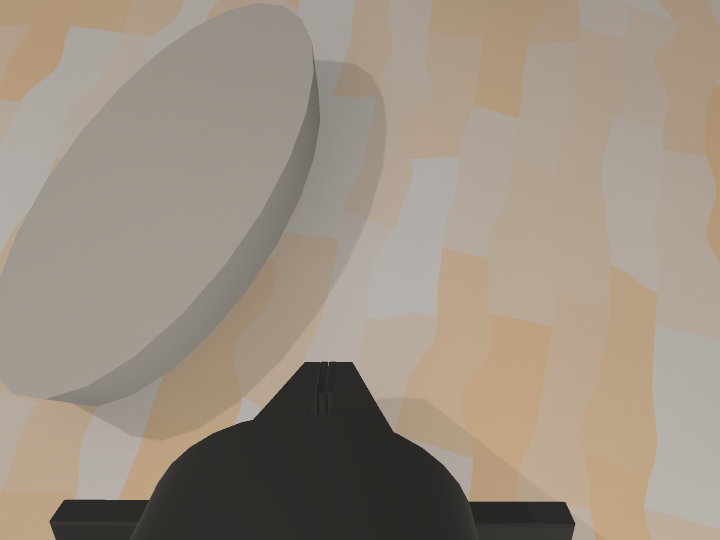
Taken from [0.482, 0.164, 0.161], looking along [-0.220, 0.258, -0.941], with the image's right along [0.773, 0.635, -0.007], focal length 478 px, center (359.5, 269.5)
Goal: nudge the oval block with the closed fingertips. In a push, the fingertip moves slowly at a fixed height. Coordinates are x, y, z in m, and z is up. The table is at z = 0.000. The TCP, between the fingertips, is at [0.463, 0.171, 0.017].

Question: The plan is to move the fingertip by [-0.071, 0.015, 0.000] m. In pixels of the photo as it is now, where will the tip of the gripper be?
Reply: [199, 209]

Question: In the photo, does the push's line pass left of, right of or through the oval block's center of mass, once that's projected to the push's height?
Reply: Through it

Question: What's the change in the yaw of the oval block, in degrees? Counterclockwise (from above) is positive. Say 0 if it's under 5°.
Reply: 0

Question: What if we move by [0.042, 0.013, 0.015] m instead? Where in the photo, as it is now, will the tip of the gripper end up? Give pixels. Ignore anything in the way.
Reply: [485, 442]

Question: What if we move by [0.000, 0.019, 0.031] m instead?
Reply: [371, 305]
